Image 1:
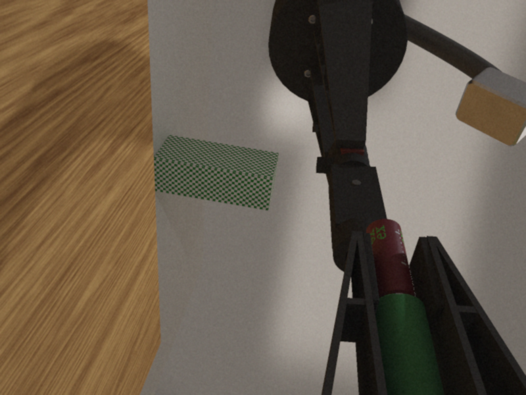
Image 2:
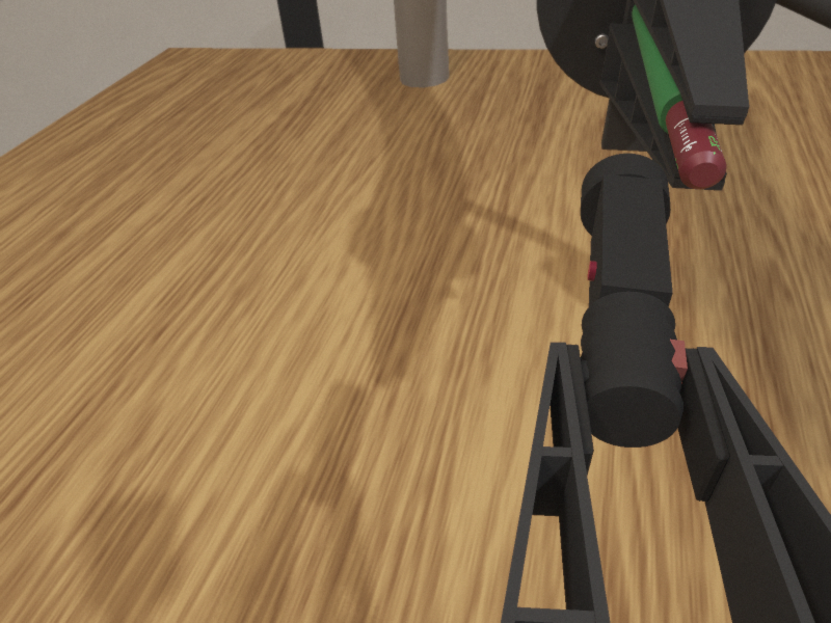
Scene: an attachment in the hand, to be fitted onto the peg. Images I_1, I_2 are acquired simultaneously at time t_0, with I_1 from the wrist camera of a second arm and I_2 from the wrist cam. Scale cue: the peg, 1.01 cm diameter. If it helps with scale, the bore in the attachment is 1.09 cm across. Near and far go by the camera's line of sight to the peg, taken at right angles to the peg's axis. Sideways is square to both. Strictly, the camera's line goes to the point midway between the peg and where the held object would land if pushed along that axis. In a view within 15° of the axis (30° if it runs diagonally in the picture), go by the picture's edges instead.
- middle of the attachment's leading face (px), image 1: (362, 256)
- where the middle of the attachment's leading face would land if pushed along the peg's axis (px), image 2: (622, 182)
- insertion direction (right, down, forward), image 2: [0.13, -0.68, 0.73]
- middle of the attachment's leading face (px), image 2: (624, 189)
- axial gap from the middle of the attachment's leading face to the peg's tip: 3.1 mm
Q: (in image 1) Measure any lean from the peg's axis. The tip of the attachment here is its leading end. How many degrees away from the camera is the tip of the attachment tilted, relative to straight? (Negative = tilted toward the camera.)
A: -4°
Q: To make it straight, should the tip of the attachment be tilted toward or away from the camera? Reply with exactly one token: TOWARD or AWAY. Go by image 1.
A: AWAY
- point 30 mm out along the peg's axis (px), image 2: (730, 257)
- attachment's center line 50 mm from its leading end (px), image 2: (628, 342)
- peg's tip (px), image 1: (382, 226)
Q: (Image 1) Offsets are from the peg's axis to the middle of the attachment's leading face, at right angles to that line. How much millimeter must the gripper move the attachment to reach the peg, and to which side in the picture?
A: 7.5 mm to the right
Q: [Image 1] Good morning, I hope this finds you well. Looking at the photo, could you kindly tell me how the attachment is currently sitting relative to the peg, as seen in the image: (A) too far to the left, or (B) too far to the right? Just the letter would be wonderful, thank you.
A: A
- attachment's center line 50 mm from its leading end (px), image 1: (350, 171)
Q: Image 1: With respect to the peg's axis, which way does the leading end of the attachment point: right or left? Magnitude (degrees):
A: right, 1°
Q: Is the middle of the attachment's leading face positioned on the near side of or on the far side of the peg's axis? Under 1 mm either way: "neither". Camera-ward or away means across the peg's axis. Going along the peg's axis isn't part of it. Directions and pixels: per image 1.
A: far side
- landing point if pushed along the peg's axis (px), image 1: (363, 264)
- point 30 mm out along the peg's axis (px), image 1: (372, 165)
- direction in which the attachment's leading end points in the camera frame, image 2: [0.20, -0.67, 0.72]
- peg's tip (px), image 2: (704, 174)
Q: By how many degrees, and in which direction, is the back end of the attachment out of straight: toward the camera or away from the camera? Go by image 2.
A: 2°, toward the camera
